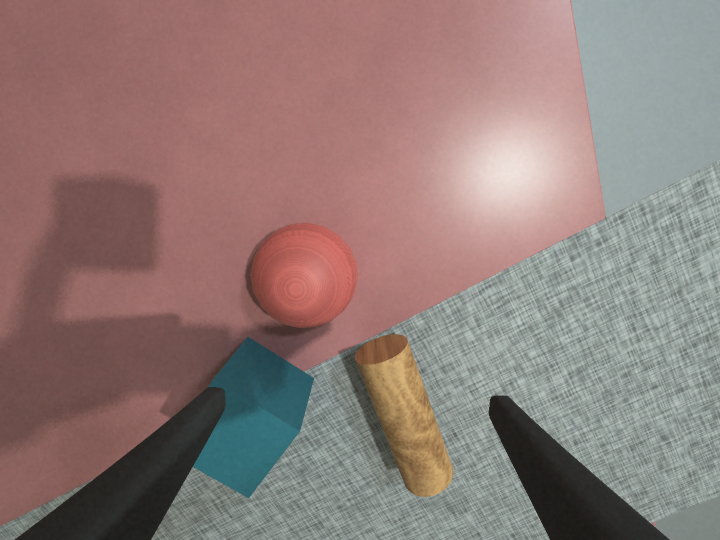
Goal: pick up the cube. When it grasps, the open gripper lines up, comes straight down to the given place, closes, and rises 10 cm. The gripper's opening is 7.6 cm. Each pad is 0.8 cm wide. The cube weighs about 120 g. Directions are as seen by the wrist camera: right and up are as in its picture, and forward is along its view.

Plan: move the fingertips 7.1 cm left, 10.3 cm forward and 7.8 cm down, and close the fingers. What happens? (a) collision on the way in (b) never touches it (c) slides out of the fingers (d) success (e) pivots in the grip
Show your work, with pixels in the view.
Open fingertips: [174, 464] and [302, 467]
Their height above the table: 2.9 cm
Way in: clear.
The fingers overlap it by 2.1 cm from their tips.
They meet a corner or a slope.
That's too steep for friction to hold.
Answer: c
